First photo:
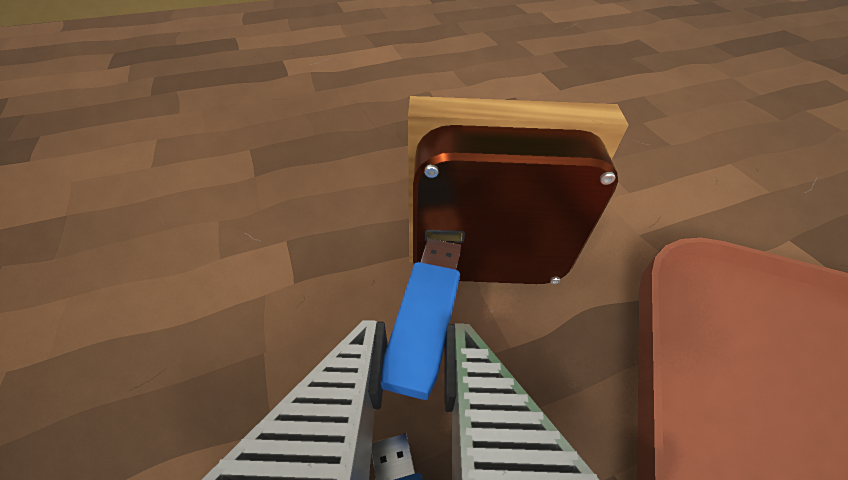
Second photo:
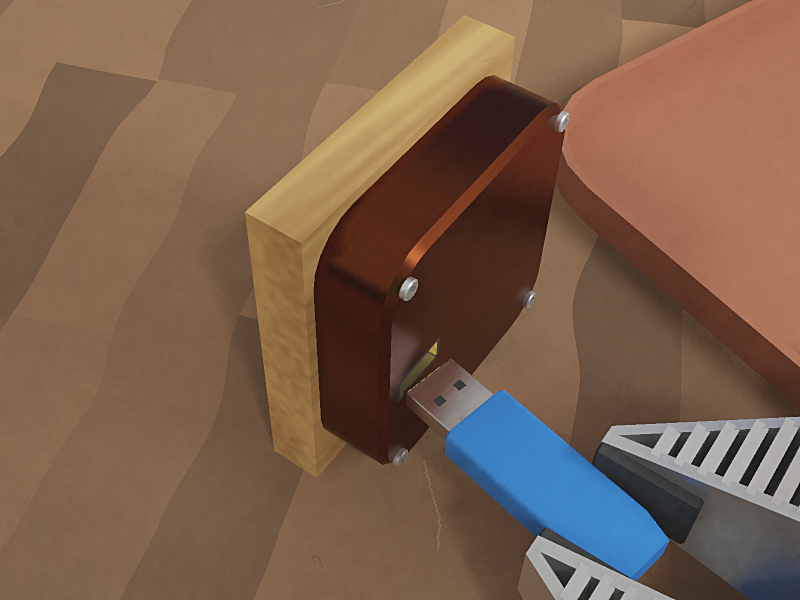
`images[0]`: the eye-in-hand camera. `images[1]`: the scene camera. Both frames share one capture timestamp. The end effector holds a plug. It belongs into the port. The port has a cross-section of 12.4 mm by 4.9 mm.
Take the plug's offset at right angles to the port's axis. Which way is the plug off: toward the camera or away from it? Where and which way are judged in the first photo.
Away from the camera, 2.1 mm.
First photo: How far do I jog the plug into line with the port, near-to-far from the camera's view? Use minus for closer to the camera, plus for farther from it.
-2.1 mm
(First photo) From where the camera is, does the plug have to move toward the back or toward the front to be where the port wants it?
front
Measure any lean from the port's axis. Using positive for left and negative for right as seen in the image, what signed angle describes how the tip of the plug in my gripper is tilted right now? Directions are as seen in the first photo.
-12°
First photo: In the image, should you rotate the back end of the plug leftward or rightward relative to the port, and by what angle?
Rightward, 12°
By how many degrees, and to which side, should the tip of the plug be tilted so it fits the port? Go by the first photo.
12° to the left
